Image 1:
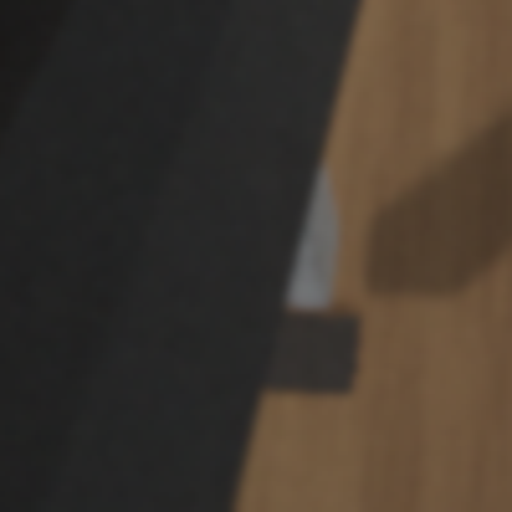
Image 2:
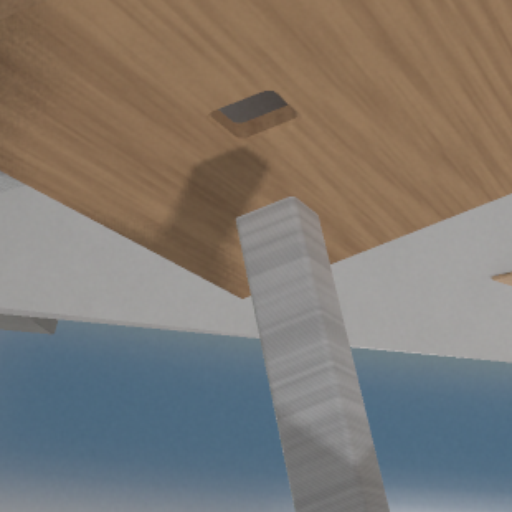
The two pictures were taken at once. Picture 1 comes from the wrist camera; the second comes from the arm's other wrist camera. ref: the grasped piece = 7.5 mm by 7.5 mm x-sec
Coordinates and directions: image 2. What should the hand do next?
It's lined up and straight, so push it straight in.

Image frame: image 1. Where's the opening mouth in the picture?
[304, 343]

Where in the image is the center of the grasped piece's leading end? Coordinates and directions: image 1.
[283, 260]

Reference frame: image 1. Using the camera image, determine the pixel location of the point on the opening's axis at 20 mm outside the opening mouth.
[271, 226]

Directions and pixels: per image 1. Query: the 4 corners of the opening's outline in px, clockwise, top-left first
[256, 294], [363, 301], [354, 394], [243, 386]

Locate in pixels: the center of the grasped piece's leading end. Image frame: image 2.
[277, 217]

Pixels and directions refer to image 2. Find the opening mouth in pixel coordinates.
[255, 117]

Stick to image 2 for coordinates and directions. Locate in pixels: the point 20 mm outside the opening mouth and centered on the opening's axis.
[287, 260]

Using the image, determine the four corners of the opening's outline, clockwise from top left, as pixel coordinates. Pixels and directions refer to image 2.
[206, 115], [271, 90], [301, 119], [240, 143]

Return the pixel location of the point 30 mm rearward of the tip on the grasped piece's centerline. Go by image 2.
[332, 462]

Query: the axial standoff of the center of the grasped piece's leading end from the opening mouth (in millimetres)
14.1 mm

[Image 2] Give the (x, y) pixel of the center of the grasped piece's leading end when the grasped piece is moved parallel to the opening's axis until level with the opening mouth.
[256, 118]

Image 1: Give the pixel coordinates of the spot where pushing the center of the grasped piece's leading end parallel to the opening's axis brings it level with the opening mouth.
[305, 341]
